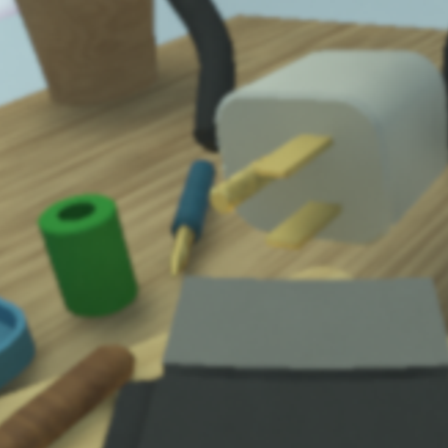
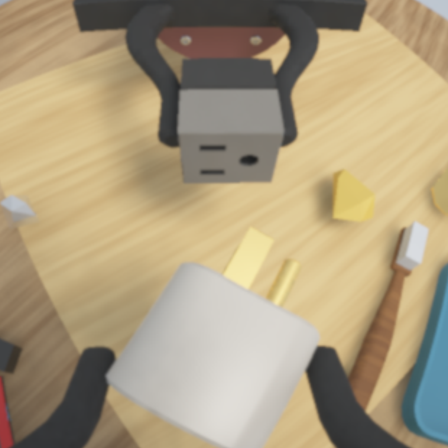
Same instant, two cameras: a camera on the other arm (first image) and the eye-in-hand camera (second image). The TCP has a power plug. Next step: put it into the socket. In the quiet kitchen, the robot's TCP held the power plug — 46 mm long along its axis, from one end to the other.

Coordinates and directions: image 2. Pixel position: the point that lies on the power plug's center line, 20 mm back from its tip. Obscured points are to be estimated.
[235, 321]
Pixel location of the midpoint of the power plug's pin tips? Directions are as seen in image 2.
[273, 251]
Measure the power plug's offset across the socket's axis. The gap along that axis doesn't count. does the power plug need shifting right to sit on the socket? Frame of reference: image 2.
no
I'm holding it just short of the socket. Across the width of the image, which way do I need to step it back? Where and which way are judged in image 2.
To the left.
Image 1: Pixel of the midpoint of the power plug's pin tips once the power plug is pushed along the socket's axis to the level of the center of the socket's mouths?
[229, 325]
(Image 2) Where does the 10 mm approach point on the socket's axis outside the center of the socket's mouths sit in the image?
[230, 189]
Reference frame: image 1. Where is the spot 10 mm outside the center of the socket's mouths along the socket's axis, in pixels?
[308, 316]
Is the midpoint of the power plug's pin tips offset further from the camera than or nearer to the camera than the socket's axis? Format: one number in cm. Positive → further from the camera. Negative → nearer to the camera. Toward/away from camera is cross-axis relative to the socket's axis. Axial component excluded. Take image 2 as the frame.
-0.47
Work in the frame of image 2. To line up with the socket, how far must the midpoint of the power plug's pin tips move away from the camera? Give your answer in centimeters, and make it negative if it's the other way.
0.47
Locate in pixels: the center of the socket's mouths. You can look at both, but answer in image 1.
[307, 361]
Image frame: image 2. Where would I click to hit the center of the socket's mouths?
[229, 160]
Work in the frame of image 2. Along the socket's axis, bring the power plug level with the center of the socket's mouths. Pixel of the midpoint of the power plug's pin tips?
[263, 148]
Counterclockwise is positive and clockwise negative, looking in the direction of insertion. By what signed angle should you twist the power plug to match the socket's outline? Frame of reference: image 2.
+9°
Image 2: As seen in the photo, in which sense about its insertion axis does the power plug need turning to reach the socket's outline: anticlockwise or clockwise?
anticlockwise
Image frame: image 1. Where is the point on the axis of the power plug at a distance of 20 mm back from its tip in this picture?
[309, 161]
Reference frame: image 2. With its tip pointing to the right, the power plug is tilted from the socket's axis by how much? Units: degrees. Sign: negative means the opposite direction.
29
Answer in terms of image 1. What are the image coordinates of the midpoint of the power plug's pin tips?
[248, 206]
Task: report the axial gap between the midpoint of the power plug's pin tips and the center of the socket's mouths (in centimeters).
3.15
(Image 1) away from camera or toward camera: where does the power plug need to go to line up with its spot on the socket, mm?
away from camera, 5.1 mm
